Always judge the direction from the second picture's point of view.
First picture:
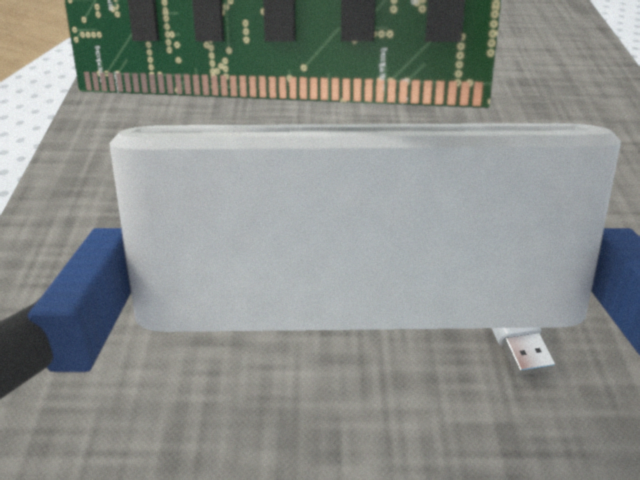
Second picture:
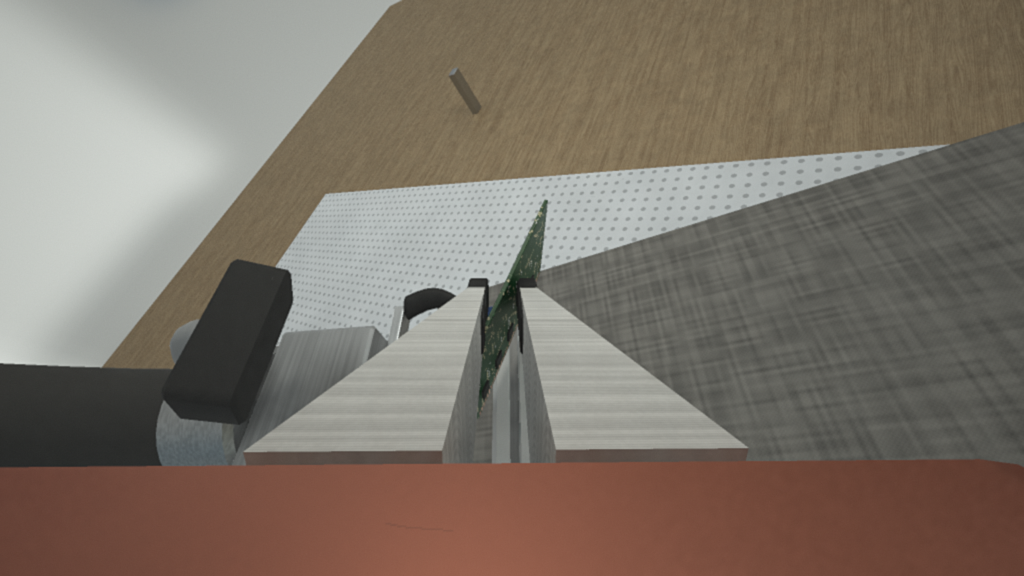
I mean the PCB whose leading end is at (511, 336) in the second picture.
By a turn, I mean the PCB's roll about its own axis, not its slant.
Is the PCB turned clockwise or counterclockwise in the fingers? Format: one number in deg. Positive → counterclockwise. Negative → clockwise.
-21
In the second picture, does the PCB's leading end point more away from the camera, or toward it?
away
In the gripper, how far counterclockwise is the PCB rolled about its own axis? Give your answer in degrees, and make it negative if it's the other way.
-21
